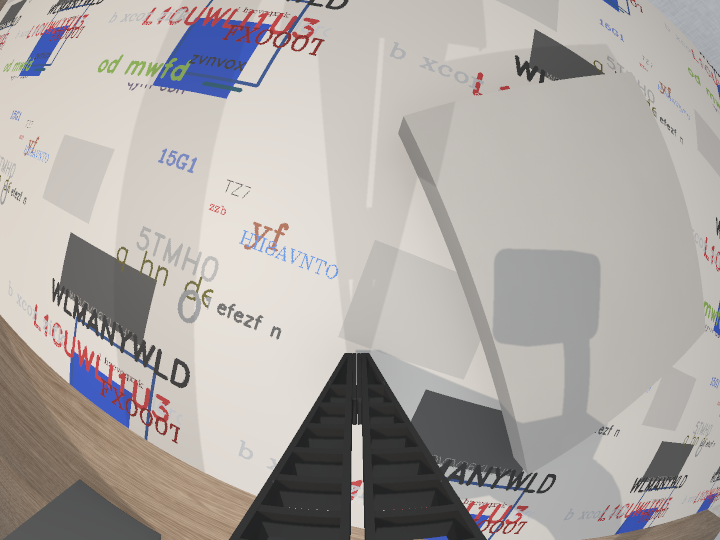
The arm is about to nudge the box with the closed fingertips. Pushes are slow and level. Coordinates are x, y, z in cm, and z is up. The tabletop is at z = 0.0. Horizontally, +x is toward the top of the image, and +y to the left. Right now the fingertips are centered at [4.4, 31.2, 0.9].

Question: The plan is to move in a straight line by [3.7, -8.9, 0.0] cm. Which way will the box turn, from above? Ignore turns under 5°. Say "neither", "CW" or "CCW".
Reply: neither
